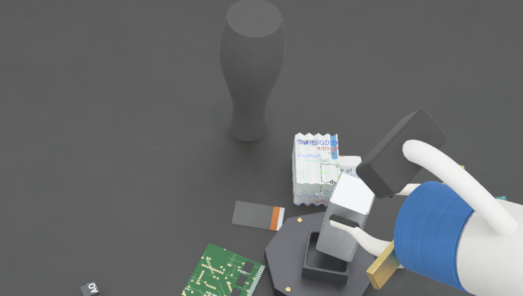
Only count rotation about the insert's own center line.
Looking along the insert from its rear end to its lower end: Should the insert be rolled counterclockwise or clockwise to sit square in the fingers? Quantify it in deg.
20° clockwise
